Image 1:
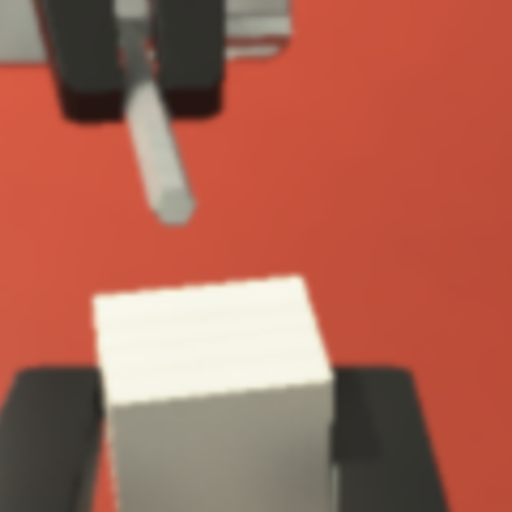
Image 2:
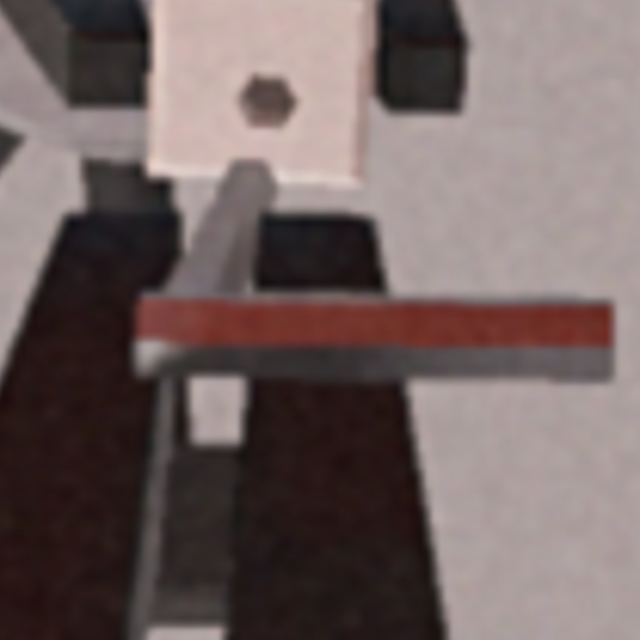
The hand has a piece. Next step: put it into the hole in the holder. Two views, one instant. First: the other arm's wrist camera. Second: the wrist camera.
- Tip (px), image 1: [174, 208]
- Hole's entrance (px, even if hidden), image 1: [206, 345]
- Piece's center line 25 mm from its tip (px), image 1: [150, 123]
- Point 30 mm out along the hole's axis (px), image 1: [167, 173]
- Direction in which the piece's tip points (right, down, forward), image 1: [0.20, 0.46, -0.87]
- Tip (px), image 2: [249, 184]
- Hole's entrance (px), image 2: [267, 102]
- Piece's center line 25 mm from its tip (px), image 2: [228, 235]
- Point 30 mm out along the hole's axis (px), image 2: [244, 211]
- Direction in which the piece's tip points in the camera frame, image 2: [-0.02, -0.12, 0.99]
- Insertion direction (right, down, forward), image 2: [-0.01, -0.27, 0.96]
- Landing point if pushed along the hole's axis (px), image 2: [266, 102]
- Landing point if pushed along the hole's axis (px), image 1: [205, 345]
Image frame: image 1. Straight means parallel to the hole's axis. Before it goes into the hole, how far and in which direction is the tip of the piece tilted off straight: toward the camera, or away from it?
9° toward the camera
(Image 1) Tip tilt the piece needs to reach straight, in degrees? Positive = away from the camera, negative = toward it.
+9°
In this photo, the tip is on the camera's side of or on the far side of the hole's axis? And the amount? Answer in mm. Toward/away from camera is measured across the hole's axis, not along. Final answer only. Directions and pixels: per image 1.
Camera's side, 0.1 mm
